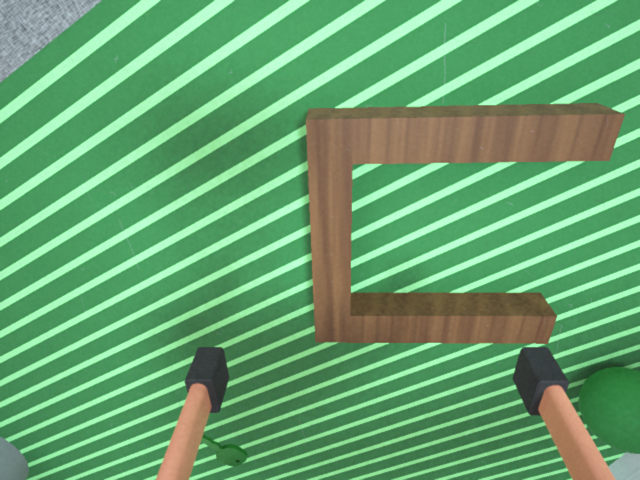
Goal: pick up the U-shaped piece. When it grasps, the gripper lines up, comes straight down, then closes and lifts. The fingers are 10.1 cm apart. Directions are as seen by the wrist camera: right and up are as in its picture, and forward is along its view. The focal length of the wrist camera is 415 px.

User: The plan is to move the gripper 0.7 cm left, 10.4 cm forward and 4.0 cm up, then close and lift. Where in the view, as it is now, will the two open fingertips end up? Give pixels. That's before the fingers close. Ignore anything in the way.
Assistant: (253, 245) and (421, 243)

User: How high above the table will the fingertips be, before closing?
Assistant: 1.8 cm

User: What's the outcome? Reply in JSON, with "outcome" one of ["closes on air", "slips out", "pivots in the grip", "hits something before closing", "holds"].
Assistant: {"outcome": "holds"}
